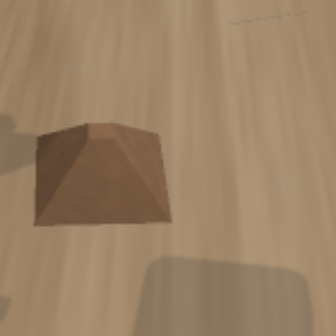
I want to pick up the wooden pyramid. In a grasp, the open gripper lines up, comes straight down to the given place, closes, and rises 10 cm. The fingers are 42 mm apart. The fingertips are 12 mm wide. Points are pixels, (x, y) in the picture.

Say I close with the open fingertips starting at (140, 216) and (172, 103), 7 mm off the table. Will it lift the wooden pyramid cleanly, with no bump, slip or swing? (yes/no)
no
